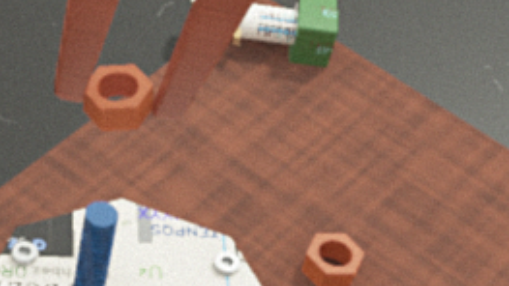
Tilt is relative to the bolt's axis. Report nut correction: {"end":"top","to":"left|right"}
{"end":"top","to":"right"}

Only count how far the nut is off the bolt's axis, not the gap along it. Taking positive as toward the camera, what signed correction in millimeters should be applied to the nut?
+4.6 mm

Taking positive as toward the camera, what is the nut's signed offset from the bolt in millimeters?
-4.6 mm
